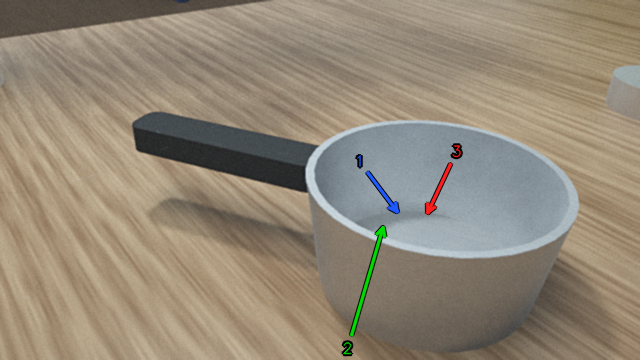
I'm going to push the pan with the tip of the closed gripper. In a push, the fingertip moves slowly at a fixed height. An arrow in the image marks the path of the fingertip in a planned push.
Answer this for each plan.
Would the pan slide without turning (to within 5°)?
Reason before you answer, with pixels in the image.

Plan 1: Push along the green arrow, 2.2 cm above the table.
Center of mass: [412, 232]
Path: [351, 335] to [383, 227]
Looking along the push, its line passes 1.3 cm left of the center of mass.
Pushing on the left turns it clockwise.
Answer: No.
